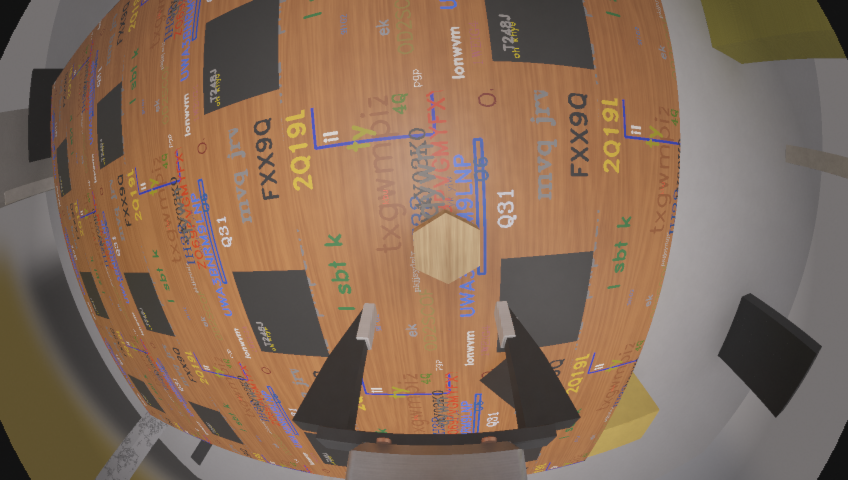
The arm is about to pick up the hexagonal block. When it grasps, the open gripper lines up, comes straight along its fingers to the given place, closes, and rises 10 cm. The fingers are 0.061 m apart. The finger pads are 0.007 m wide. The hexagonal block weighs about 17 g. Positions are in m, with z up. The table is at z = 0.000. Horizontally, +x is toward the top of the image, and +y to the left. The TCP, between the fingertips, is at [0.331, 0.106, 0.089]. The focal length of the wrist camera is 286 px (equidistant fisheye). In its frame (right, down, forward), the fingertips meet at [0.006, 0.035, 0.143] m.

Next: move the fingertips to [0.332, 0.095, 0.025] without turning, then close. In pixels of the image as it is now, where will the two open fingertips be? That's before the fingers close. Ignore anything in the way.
[406, 261] and [491, 259]

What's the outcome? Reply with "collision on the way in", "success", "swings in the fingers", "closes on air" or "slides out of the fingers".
closes on air

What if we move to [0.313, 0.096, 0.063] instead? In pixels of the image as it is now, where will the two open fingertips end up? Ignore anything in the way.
[401, 311] and [498, 309]

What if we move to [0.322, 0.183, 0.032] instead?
[293, 273] and [369, 273]
